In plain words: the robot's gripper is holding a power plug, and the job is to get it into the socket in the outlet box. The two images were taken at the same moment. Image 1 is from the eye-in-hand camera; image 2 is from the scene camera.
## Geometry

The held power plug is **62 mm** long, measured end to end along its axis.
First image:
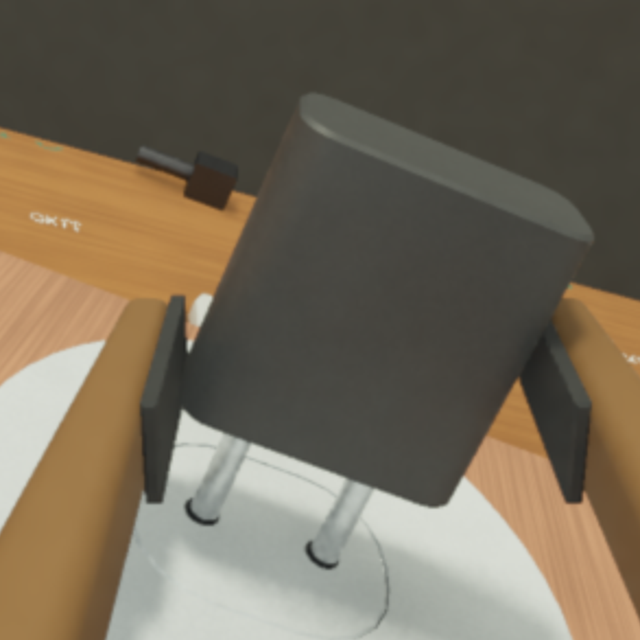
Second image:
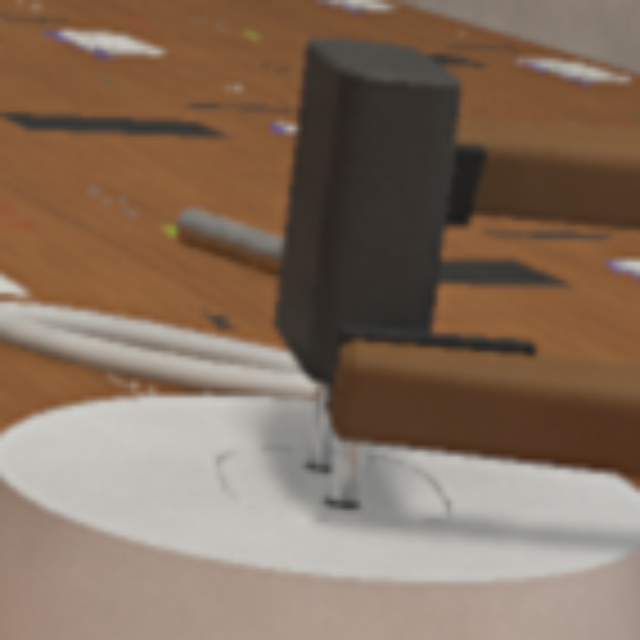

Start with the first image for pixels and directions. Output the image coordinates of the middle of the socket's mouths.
(262, 533)
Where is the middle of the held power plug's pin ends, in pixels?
(264, 532)
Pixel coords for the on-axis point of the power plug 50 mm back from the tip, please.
(407, 241)
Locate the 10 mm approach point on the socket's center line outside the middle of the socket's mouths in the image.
(288, 479)
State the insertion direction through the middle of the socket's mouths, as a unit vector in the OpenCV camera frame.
[-0.39, 0.88, 0.26]
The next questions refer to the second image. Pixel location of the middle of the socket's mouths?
(332, 484)
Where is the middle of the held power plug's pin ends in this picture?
(332, 483)
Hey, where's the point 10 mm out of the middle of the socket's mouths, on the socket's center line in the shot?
(340, 417)
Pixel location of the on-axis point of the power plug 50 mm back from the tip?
(372, 142)
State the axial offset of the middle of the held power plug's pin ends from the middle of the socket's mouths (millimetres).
0 mm
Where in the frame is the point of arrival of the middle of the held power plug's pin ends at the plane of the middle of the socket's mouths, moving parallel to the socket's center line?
(331, 484)
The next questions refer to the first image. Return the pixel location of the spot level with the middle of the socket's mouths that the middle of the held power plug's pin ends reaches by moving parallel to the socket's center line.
(263, 533)
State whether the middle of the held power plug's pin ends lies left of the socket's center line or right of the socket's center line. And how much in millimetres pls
0 mm
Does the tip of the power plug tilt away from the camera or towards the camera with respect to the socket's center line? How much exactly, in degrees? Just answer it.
0 degrees
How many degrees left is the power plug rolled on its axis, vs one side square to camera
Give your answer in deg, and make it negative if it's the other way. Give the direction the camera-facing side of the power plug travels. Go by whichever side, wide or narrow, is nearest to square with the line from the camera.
-16
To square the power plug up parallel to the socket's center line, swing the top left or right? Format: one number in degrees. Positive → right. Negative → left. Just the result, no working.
0
